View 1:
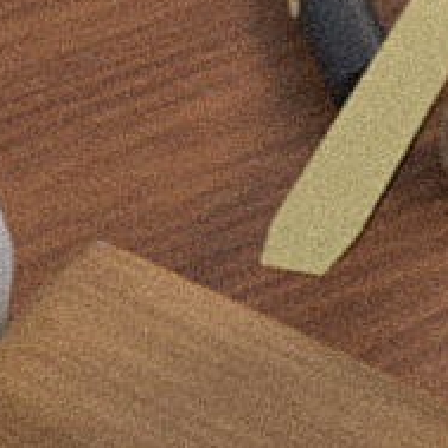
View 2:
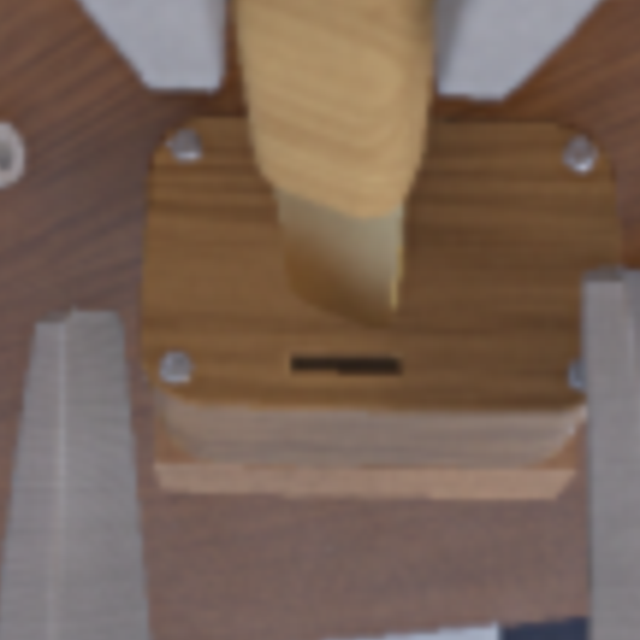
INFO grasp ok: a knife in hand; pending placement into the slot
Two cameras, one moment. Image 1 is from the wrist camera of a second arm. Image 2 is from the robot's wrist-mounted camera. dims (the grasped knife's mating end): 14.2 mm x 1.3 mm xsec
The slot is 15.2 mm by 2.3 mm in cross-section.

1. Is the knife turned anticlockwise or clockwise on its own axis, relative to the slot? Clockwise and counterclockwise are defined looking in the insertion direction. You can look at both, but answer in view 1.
clockwise
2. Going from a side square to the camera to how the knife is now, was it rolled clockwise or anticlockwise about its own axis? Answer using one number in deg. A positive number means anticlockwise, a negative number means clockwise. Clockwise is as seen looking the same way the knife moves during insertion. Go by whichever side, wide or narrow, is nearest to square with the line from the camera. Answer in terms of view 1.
-35.3
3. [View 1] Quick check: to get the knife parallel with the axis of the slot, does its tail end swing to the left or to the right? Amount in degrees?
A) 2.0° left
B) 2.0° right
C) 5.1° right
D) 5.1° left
B
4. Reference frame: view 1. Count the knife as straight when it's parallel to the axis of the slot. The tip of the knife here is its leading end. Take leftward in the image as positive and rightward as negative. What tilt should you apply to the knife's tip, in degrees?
2.0°
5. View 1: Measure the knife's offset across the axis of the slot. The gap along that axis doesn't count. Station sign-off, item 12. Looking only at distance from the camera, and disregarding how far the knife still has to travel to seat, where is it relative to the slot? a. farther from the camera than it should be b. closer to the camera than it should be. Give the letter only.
a
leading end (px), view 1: [291, 271]
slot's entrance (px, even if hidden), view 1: [251, 336]
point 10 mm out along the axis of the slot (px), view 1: [286, 282]
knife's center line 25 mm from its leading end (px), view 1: [361, 152]
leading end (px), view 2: [341, 314]
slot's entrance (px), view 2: [346, 362]
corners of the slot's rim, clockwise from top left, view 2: [291, 353], [401, 356], [401, 371], [290, 369]
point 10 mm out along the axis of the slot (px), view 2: [348, 346]
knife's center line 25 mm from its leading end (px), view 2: [340, 269]
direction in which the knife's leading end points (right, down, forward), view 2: [0.06, 0.42, 0.91]
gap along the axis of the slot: 14.4 mm
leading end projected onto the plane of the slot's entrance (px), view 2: [338, 338]
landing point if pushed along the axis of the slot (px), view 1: [242, 346]
